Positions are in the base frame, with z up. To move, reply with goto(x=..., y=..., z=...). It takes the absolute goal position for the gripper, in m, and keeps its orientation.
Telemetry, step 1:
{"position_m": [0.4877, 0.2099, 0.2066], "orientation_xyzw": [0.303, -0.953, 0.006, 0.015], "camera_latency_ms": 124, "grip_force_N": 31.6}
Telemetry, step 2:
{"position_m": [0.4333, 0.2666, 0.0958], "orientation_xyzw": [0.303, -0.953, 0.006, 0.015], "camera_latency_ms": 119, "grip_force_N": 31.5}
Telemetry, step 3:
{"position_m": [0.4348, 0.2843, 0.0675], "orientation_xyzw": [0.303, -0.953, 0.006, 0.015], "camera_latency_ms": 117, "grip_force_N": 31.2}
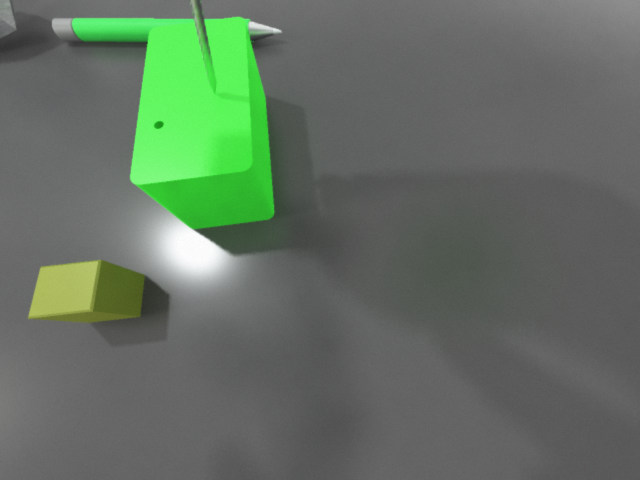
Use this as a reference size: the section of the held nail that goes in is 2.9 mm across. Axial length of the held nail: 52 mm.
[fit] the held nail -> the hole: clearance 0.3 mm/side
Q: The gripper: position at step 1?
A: [0.4877, 0.2099, 0.2066]
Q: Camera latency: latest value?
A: 117 ms
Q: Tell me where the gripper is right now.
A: [0.4348, 0.2843, 0.0675]
